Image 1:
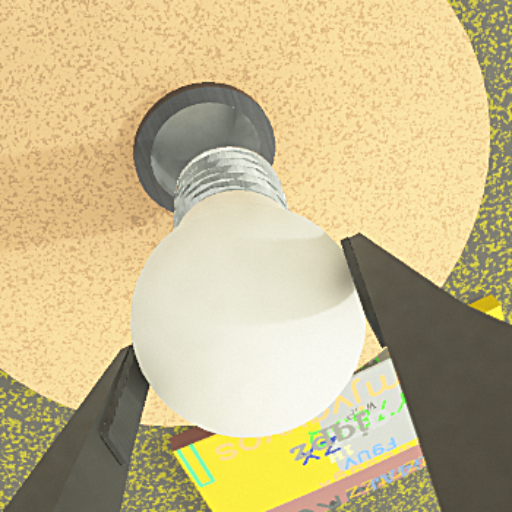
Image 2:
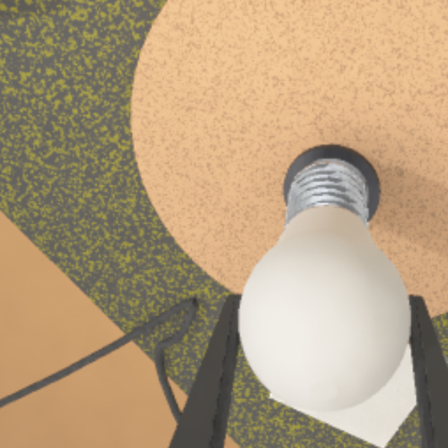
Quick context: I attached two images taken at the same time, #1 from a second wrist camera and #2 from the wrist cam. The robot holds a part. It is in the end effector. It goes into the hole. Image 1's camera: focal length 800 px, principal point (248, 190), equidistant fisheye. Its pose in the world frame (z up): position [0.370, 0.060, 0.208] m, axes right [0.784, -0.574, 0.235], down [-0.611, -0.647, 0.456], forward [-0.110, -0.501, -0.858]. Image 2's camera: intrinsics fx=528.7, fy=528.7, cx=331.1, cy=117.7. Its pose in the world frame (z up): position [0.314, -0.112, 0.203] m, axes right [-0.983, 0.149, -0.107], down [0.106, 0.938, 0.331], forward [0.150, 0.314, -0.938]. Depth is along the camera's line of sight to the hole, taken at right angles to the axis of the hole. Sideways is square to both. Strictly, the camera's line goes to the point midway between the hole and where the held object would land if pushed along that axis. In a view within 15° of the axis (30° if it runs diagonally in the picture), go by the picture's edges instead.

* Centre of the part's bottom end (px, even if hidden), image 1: (227, 194)
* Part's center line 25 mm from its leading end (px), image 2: (326, 240)
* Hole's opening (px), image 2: (331, 193)
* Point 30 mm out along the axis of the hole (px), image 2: (320, 238)
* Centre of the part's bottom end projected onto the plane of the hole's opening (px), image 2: (331, 177)

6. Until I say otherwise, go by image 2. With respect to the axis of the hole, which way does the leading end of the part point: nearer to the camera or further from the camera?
Nearer

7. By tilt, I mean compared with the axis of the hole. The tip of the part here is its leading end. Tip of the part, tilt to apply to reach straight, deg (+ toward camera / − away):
-5°

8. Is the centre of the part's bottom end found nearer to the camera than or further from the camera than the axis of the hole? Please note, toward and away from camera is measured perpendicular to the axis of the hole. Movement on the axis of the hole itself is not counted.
Nearer
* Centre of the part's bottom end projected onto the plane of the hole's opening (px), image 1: (217, 173)

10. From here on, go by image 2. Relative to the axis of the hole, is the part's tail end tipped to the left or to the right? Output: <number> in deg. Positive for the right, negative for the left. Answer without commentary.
7

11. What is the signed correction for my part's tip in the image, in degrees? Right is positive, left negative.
7°
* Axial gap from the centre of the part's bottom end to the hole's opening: 11.3 mm
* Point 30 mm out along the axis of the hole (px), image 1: (232, 213)
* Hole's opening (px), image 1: (206, 154)
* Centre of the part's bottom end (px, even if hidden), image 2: (327, 192)
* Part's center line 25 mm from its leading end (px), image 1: (235, 244)
